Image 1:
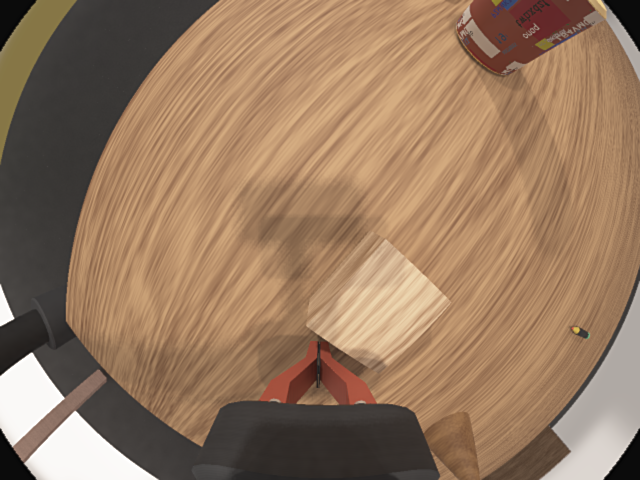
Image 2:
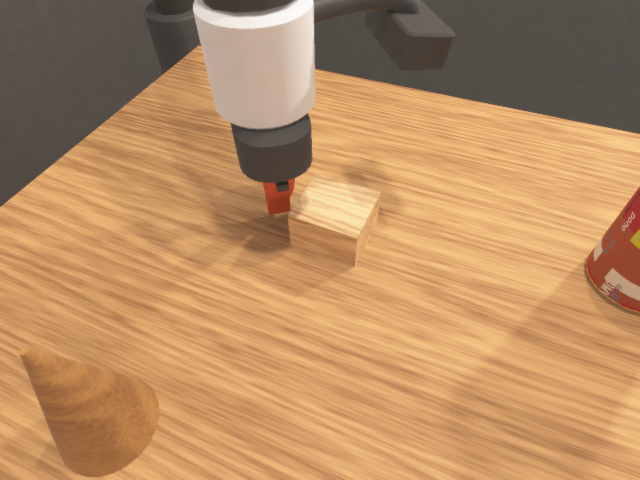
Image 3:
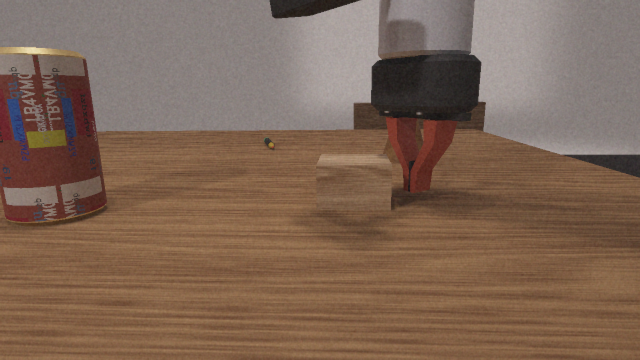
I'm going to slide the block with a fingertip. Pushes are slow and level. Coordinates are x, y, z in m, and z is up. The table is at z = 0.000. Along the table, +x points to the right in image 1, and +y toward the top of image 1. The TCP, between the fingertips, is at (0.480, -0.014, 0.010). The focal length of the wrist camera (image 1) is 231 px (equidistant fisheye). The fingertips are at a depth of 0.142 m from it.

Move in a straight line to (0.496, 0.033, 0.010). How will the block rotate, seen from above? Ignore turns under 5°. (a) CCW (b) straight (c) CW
c

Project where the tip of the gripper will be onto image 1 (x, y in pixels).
(346, 288)

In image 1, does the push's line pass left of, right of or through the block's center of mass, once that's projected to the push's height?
Left of it

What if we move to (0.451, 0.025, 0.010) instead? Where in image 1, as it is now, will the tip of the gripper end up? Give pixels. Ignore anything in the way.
(271, 299)

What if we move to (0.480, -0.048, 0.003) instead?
(319, 380)

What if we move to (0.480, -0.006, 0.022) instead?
(318, 353)
